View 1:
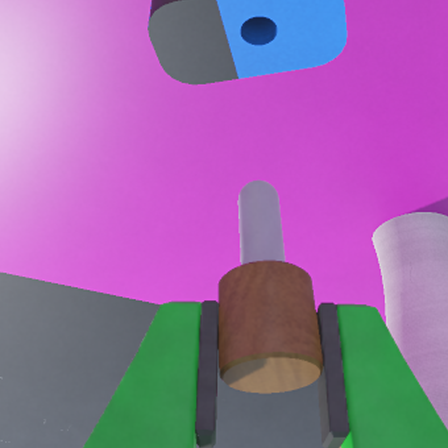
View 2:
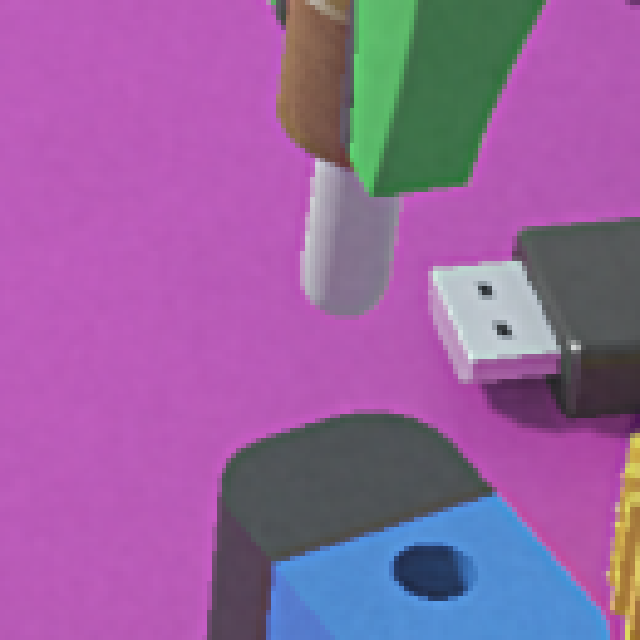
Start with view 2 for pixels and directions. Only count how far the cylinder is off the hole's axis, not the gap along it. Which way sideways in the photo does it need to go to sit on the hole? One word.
right
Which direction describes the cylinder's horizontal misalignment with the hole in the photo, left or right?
Left
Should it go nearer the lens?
No
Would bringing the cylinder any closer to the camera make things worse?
Yes
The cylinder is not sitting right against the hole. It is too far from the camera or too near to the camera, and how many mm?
Too near to the camera, by 3.0 mm.
